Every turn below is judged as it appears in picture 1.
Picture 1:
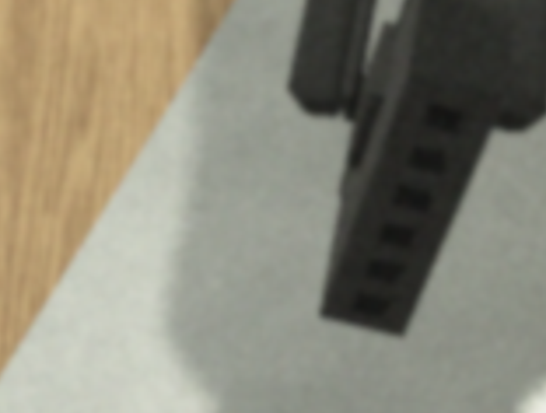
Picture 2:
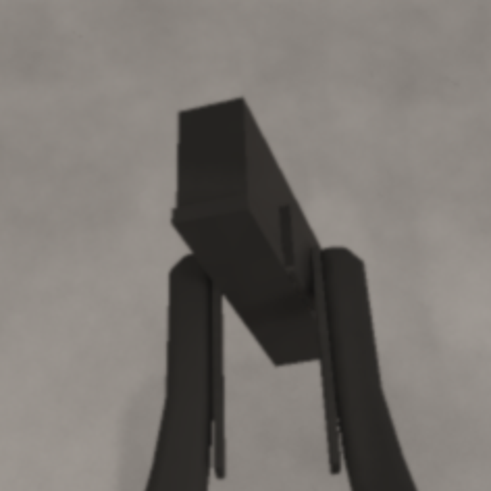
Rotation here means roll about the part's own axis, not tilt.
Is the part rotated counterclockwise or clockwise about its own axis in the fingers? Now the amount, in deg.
clockwise, 15°

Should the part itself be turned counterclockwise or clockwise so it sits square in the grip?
counterclockwise
